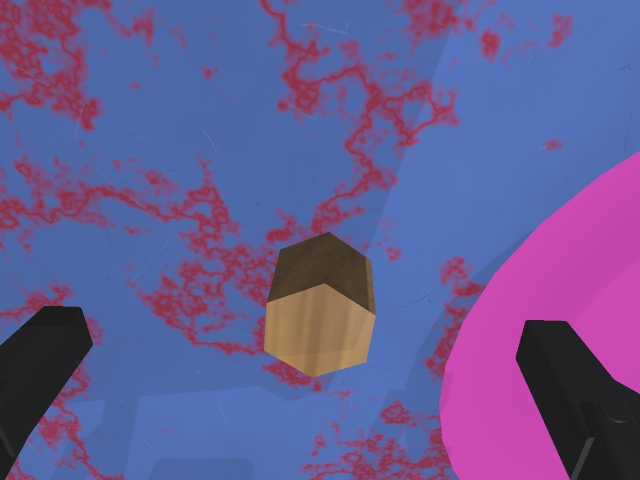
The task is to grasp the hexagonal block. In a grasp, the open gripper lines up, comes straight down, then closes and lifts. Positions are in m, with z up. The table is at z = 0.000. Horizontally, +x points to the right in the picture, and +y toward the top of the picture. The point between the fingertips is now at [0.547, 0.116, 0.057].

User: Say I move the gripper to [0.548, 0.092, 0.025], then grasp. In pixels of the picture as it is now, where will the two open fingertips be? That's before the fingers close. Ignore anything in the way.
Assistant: [155, 324] and [477, 333]

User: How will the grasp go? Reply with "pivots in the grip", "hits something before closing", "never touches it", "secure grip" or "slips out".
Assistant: secure grip

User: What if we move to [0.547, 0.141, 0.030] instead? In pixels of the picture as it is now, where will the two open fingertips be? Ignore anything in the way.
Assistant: [113, 195] and [506, 202]
